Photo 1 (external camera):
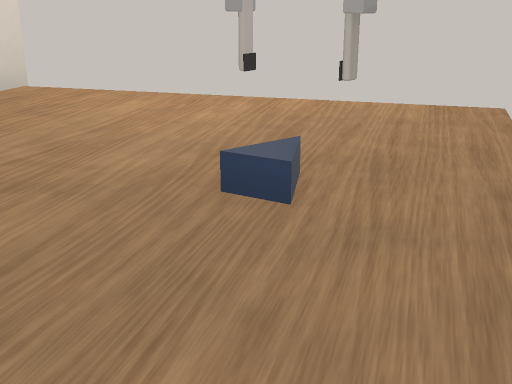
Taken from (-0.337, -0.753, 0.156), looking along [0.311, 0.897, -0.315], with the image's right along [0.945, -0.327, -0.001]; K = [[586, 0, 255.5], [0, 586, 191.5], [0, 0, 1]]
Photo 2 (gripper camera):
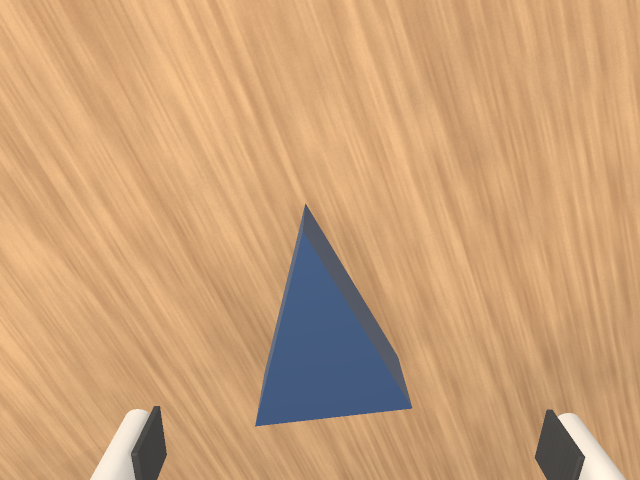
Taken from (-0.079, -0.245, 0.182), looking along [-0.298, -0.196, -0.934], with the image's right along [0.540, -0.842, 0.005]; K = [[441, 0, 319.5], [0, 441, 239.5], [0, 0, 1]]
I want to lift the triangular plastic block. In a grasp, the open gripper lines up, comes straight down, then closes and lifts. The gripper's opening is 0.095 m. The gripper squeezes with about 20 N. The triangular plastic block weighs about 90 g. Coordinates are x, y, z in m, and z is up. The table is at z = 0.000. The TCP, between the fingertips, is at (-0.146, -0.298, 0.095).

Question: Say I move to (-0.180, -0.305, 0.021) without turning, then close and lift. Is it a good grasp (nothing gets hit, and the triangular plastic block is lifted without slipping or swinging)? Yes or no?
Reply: Yes

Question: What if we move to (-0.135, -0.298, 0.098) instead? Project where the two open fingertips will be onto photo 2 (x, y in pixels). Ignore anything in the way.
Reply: (180, 407) and (577, 411)

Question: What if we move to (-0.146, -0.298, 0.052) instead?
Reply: (205, 334) and (480, 337)

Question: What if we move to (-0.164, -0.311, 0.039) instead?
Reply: (222, 365) and (466, 368)

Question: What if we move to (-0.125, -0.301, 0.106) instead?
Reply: (200, 412) and (639, 416)
